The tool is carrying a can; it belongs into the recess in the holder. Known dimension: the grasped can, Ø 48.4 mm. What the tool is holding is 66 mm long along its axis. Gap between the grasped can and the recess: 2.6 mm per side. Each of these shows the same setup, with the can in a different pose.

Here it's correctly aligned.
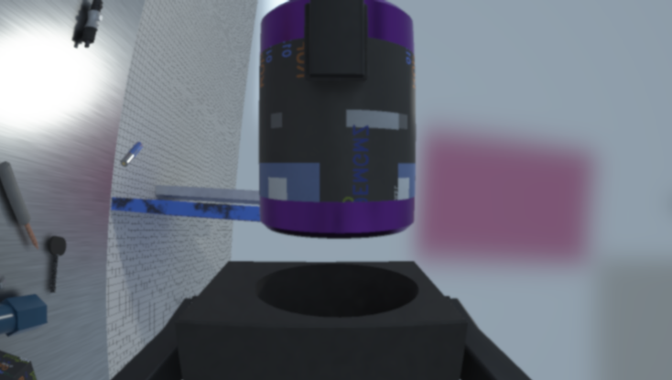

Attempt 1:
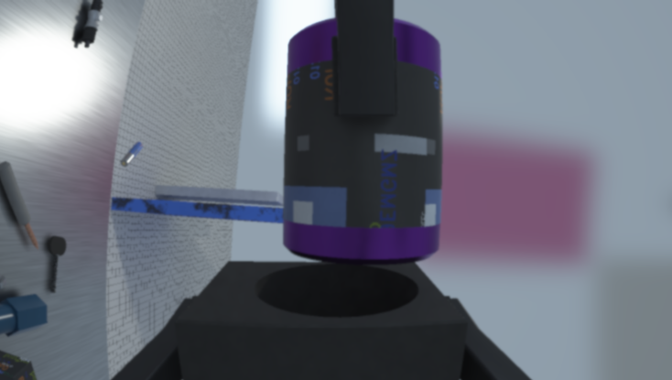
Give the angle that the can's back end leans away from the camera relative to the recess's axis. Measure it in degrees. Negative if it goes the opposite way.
+4
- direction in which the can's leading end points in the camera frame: [-0.02, 1.00, 0.08]

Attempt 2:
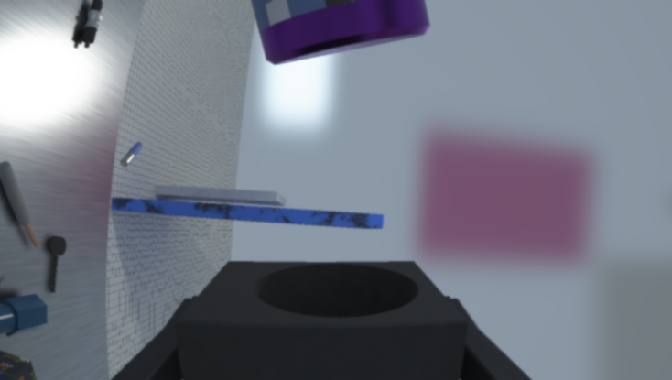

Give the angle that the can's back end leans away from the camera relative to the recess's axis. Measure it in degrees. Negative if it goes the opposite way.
-14
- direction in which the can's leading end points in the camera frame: [0.22, 0.91, 0.35]

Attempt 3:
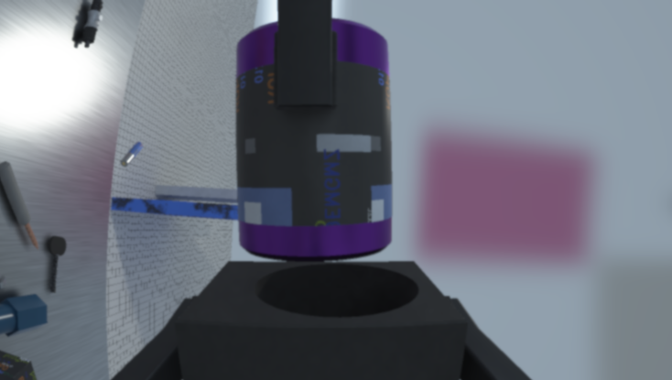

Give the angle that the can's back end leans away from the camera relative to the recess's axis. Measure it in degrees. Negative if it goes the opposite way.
+2
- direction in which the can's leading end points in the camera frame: [0.02, 0.99, 0.11]

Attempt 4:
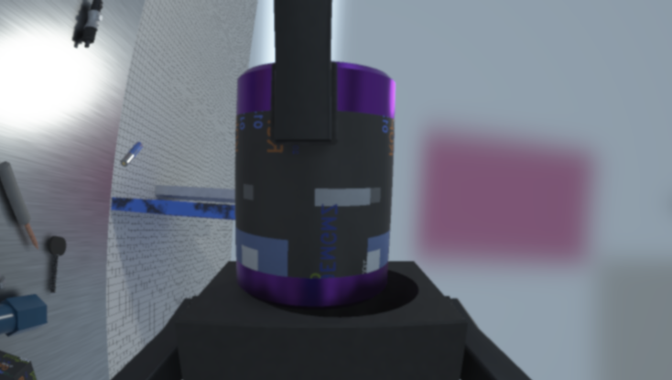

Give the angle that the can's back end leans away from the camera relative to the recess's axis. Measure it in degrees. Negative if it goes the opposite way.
-1
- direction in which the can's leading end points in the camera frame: [-0.03, 0.99, 0.16]

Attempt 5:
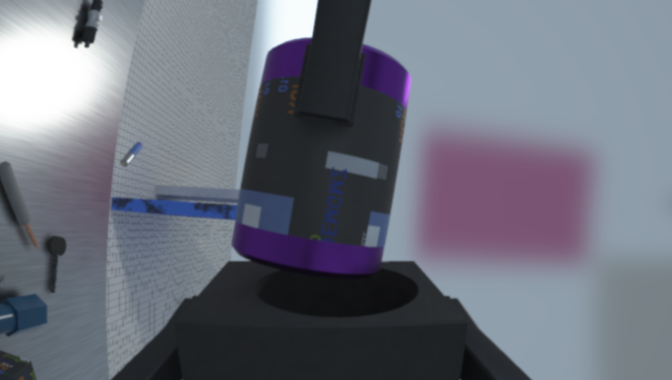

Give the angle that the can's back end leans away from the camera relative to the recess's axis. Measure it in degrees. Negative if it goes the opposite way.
+6
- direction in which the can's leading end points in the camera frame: [-0.17, 0.98, 0.03]

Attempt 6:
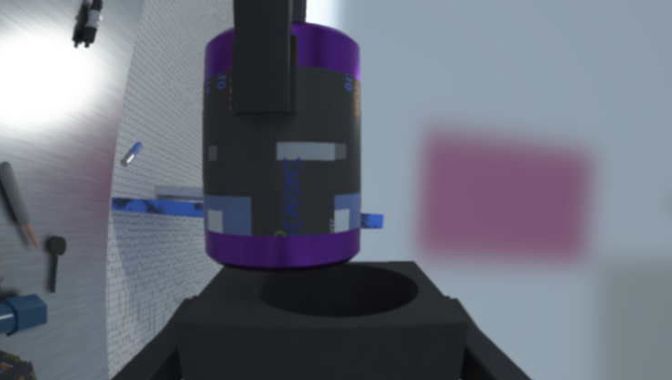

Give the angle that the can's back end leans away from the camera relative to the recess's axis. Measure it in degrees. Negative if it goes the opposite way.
+2
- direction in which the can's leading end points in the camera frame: [0.00, 0.99, 0.11]
